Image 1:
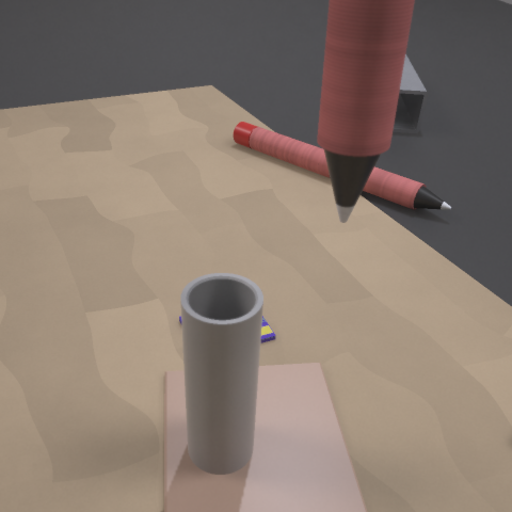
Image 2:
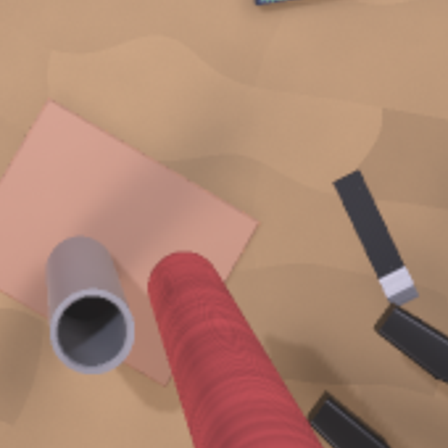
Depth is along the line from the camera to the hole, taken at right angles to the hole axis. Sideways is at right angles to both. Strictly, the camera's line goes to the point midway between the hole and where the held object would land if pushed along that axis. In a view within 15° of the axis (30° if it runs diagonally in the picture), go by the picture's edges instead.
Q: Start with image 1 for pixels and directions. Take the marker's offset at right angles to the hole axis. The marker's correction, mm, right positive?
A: -26.7 mm
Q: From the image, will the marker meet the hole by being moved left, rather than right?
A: Yes
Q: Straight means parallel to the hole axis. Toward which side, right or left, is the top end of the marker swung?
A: left
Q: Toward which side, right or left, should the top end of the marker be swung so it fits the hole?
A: right
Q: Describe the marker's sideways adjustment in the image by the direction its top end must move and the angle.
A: Right, 2°
